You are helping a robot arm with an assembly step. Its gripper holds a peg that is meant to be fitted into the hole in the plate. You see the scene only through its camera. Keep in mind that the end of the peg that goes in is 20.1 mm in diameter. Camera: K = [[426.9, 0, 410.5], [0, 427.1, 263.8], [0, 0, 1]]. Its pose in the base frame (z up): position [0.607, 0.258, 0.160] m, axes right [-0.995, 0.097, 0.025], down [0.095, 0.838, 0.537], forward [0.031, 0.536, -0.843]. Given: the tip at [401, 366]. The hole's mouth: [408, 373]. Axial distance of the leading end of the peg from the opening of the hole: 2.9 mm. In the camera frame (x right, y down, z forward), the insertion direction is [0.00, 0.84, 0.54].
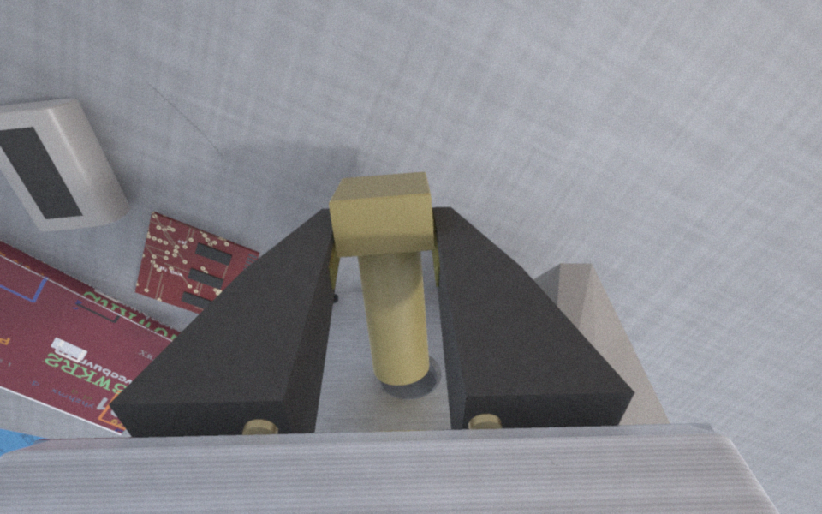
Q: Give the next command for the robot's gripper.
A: Swing the peg's rear end 4° right and 8° closer to the camera, pivoting on its tip. Shift the peg 2.6 mm right and 0.6 mm closer to the camera. Then push it straight in.

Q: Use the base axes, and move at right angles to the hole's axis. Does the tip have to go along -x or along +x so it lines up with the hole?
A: -x

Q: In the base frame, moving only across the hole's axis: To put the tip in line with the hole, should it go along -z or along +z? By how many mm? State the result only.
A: 0.6 mm +z

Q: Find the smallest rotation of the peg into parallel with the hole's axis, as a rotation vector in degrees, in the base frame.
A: [-8, 1, -4]

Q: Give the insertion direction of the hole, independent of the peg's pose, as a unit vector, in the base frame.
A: [0.09, 1.00, 0.00]
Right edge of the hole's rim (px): [437, 372]
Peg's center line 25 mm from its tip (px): [394, 306]
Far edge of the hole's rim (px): [408, 352]
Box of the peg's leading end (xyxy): [373, 349, 429, 385]
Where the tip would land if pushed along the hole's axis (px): [401, 372]
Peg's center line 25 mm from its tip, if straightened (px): [400, 311]
